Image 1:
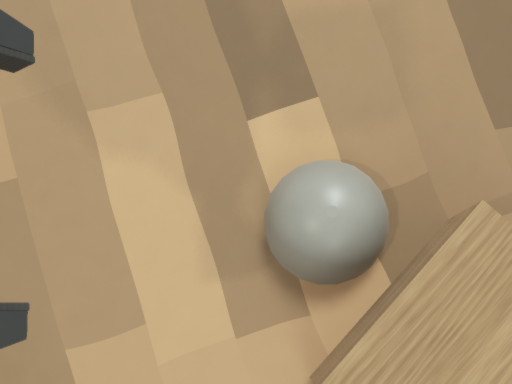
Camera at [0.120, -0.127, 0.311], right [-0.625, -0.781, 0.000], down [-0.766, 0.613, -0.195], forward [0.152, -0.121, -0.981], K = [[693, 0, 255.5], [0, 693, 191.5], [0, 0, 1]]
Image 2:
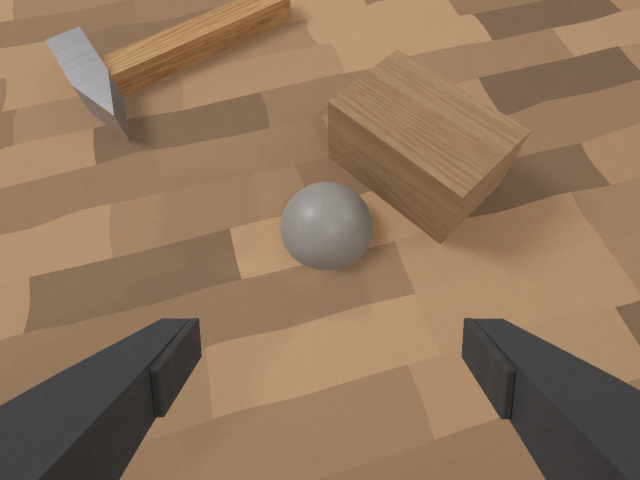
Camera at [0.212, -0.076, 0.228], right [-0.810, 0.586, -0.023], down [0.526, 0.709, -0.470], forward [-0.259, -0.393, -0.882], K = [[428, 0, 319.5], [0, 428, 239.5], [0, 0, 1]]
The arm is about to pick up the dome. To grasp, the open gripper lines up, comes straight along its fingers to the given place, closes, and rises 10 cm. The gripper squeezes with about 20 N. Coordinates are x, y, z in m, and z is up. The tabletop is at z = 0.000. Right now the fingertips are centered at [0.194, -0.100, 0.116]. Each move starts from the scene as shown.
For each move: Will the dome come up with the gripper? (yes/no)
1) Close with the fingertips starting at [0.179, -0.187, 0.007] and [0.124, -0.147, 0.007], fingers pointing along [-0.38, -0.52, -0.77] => no
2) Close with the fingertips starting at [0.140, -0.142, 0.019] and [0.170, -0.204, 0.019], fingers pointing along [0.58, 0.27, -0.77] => no
